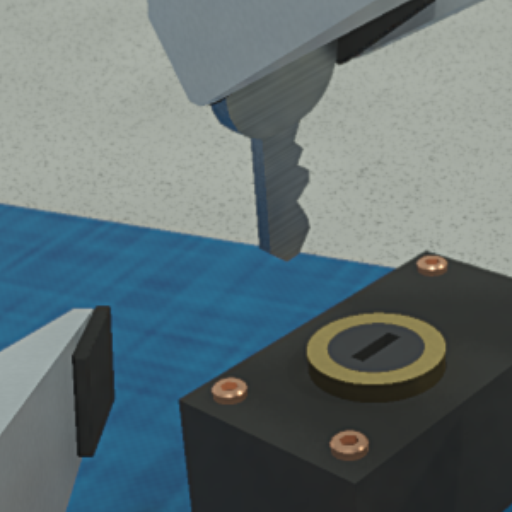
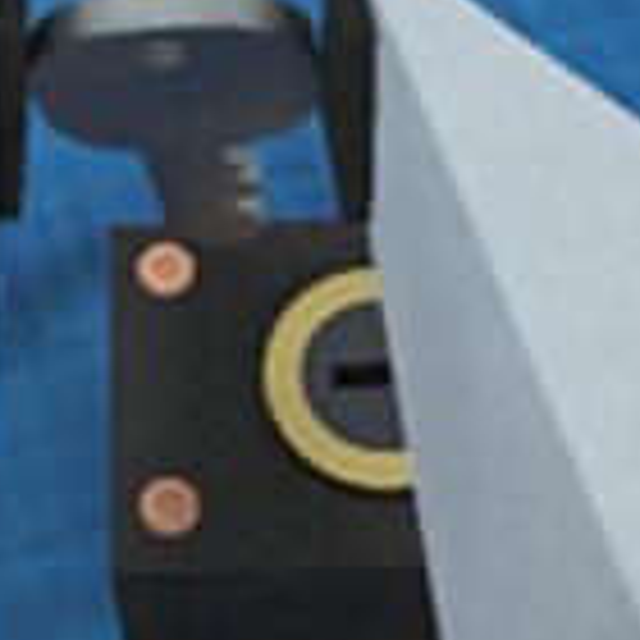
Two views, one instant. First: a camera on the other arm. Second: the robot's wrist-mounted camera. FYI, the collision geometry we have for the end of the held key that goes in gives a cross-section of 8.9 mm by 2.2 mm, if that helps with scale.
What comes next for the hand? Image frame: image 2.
Tilt the held key's top 5.1 degrees to the right and 5.9 degrees further from the camera, pivoting on its leading end. Shift the held key 13.4 mm to the right and 3.9 mm nearer to the camera. Then guide it straight in.
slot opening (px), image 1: (375, 347)
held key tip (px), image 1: (287, 255)
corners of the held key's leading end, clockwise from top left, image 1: (275, 256), (287, 248), (299, 253), (286, 262)
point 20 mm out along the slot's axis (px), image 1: (370, 228)
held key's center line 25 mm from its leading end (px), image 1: (277, 96)
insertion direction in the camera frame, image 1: [0.07, 0.91, 0.40]
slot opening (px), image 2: (381, 374)
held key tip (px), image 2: (226, 232)
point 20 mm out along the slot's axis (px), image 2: (385, 273)
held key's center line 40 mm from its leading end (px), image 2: (159, 23)
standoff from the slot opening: 19.8 mm
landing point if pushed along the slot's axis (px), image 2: (233, 334)
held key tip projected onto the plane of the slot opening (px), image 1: (296, 375)
